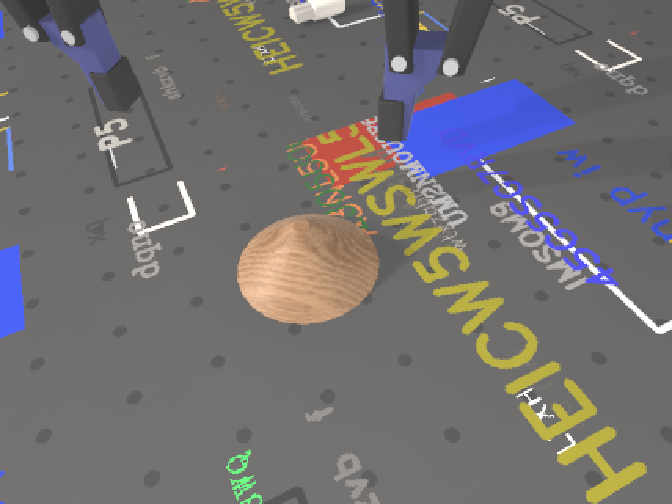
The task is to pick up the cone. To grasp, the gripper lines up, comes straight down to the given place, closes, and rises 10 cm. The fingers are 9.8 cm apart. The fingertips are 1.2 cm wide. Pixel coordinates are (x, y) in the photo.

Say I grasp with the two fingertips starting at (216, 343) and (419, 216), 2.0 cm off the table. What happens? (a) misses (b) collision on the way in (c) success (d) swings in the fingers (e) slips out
a
